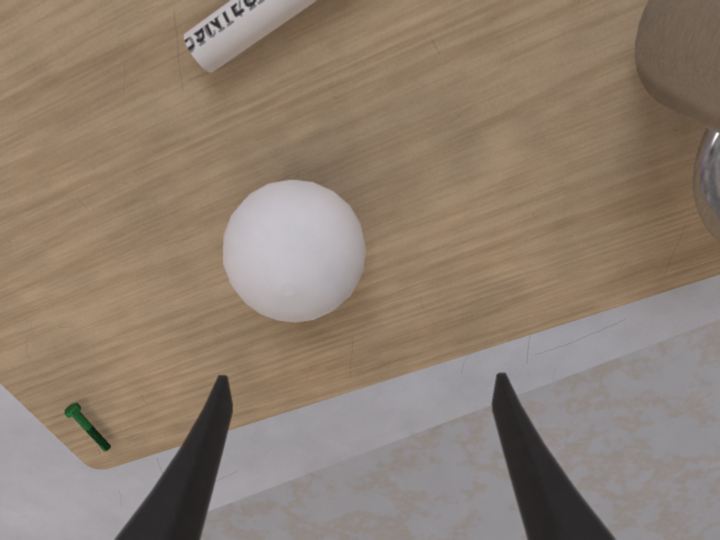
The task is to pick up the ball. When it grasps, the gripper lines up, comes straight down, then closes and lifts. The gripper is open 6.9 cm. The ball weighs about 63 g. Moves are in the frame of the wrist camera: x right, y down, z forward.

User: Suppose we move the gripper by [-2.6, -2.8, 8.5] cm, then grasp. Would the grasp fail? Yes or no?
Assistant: No
